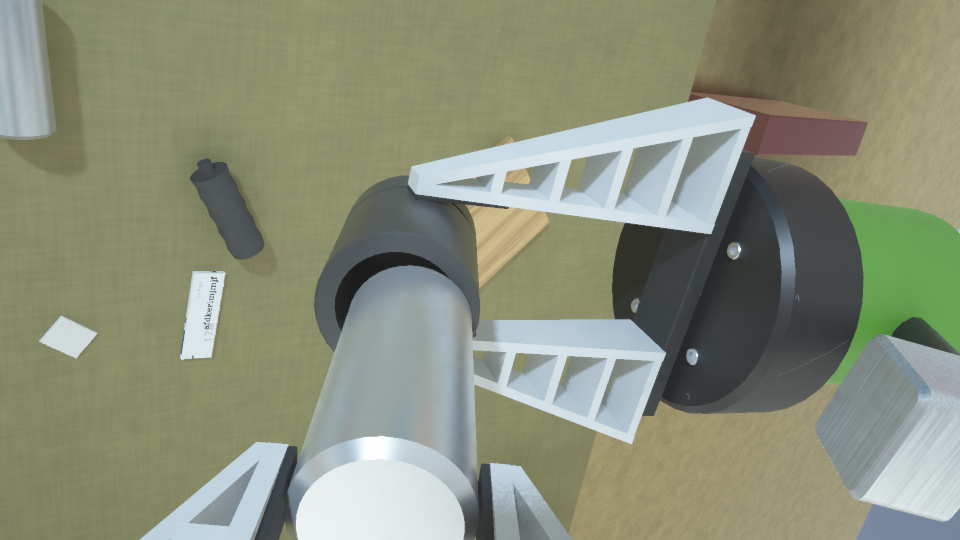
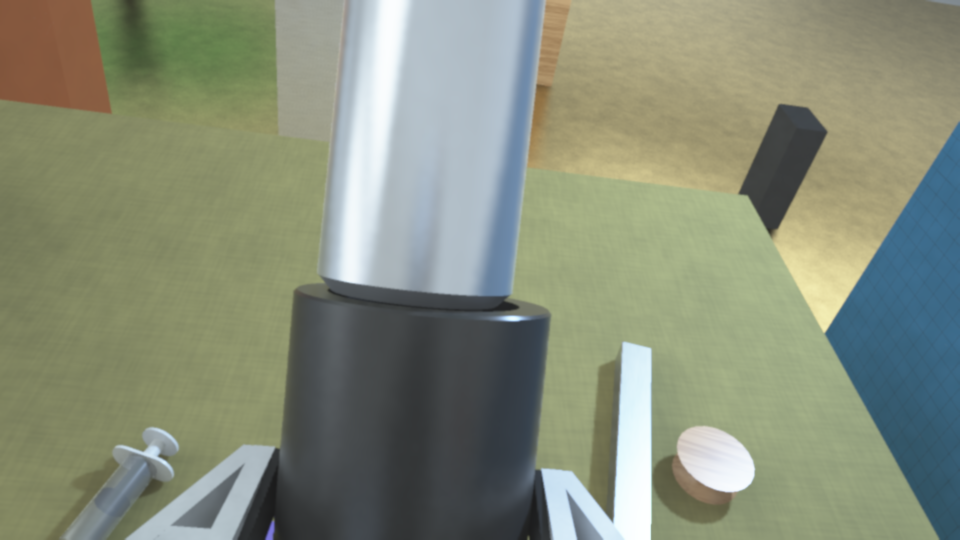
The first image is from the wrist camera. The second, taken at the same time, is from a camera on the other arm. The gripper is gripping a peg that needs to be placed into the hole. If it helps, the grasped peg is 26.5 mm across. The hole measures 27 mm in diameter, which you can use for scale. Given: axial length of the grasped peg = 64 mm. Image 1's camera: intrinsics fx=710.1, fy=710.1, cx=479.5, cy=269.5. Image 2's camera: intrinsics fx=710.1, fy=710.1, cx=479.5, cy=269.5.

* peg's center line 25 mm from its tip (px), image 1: (402, 378)
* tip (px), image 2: (414, 296)
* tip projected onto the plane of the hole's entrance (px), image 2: (414, 298)
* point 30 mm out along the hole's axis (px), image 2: (444, 83)
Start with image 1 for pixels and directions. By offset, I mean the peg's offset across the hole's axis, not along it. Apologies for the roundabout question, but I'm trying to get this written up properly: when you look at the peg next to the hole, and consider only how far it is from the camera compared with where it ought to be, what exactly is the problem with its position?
It's too far from the camera
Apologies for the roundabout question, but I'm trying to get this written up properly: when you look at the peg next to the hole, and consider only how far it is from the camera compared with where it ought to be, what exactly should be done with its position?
Move it closer to the camera
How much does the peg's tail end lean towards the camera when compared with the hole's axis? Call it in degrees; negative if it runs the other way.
1
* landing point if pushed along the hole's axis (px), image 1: (411, 318)
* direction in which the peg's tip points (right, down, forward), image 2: [-0.11, 0.99, 0.05]
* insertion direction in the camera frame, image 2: [-0.10, 0.99, 0.05]
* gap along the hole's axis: 0.3 mm
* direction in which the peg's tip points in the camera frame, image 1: [-0.03, -0.37, 0.93]
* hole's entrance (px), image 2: (424, 297)
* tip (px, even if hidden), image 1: (410, 318)
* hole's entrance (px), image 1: (397, 309)
